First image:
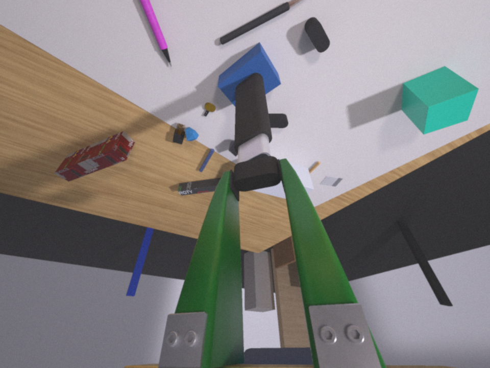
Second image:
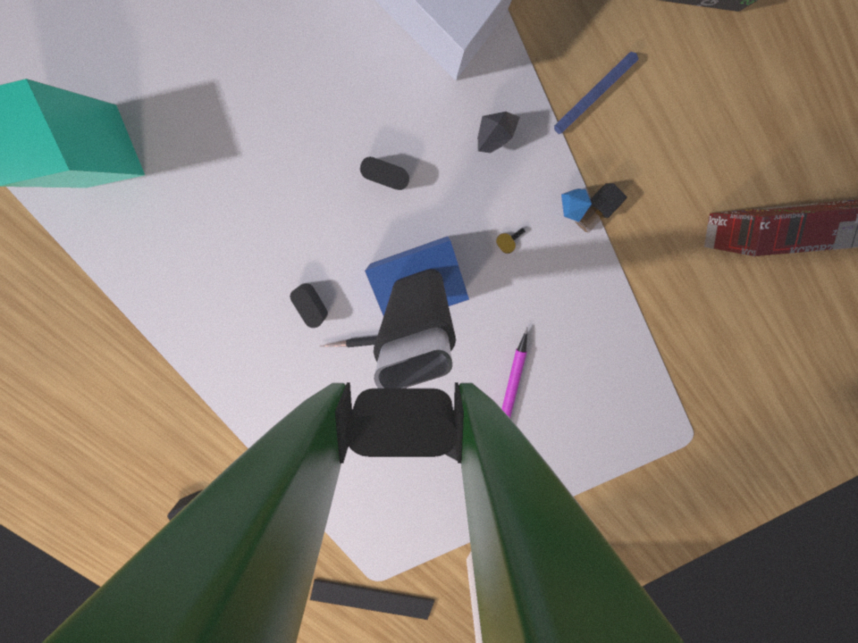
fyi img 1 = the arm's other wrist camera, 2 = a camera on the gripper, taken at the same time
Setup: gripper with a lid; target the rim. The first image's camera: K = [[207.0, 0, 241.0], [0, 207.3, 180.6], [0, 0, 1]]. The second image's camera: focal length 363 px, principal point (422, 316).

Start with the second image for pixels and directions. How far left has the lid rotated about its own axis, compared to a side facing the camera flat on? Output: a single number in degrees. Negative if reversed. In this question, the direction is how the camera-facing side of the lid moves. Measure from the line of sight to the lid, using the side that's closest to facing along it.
+5
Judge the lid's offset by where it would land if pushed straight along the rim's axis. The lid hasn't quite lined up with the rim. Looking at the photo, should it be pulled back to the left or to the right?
It should be pulled back to the right.
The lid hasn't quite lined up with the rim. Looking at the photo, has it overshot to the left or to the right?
It has overshot to the left.
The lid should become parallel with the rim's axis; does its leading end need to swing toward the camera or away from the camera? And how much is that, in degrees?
0°
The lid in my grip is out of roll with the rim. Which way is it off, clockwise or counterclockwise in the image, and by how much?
Clockwise, by 19°.
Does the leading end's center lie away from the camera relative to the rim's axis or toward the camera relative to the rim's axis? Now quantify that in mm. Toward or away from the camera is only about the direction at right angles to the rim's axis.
away, 8 mm
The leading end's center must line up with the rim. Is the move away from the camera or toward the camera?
toward
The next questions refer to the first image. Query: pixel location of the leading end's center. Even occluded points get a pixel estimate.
(255, 165)
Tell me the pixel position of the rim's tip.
(254, 162)
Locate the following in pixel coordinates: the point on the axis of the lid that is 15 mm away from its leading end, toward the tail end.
(256, 181)
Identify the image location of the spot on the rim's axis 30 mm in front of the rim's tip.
(255, 192)
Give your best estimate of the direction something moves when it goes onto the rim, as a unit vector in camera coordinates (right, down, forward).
[-0.01, -0.77, 0.63]
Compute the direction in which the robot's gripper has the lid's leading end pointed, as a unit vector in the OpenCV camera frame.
[-0.01, -0.77, 0.63]
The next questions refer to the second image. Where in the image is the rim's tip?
(413, 371)
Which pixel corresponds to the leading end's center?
(403, 406)
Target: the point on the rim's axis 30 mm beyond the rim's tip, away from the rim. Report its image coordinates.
(410, 420)
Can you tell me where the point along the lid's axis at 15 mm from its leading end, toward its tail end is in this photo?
(401, 434)
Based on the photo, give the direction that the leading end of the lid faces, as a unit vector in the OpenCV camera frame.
[0.00, -0.32, 0.95]
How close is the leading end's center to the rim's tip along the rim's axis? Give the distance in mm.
11 mm
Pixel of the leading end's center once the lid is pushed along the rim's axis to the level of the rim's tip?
(405, 389)
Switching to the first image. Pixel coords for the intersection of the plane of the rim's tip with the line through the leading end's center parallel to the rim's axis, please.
(255, 155)
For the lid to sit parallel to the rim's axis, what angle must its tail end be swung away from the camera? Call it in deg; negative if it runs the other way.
0
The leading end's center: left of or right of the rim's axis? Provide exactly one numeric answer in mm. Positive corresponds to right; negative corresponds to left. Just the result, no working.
+1
